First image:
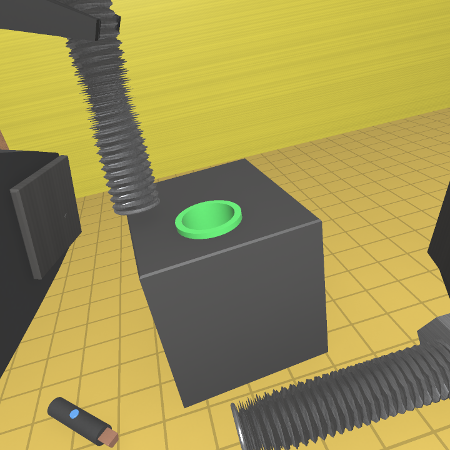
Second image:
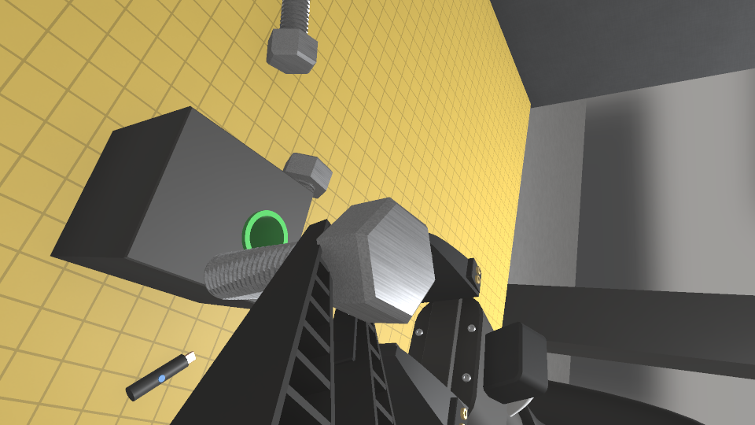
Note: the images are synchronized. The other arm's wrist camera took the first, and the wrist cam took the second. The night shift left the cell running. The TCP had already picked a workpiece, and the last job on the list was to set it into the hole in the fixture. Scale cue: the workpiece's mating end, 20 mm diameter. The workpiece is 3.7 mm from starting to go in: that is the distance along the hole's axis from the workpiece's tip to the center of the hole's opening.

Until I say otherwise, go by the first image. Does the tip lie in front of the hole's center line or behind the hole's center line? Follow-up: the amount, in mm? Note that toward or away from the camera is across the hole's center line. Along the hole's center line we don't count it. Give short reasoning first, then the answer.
The first image: tip at (137, 207), hole at (208, 215)
The second image: tip at (224, 276), hole at (267, 237)
Let g be the gap along the axis, d the offset away from the first image's camera, and s the offset to the right in the first image
s ≈ -26.4 mm
In the first image it looks 9.6 mm out along the axis: 0.89 g + 0.46 d + 0.05 s = 9.6
In the second image it looks -17.7 mm out along the axis: 0.65 g - 0.67 d + 0.35 s = -17.7
Solving: g = 3.8 mm, d = 16.3 mm
Final answer: Behind, 16.3 mm

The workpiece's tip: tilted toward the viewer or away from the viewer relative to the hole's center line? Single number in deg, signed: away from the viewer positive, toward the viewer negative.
-8
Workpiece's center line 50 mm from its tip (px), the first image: (104, 80)
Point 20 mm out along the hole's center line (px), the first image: (197, 168)
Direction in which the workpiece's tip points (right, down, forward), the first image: [0.17, 0.92, 0.35]
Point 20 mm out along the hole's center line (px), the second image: (297, 237)
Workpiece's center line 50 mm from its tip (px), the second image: (298, 269)
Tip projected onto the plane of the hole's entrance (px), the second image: (219, 275)
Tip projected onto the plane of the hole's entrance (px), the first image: (140, 215)

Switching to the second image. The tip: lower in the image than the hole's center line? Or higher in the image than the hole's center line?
Lower

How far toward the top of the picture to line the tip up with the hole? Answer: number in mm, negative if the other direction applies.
17.6
